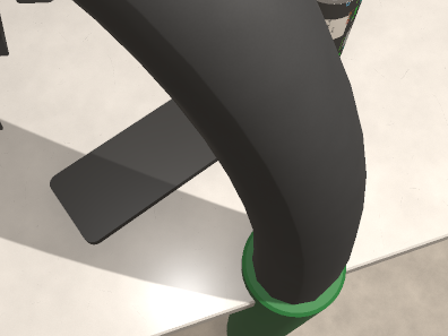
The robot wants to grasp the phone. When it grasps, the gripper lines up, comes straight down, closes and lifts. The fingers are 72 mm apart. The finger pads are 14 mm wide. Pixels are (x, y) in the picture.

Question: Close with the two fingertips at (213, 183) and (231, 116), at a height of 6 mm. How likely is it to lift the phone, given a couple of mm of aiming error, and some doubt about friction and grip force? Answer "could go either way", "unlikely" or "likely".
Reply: unlikely
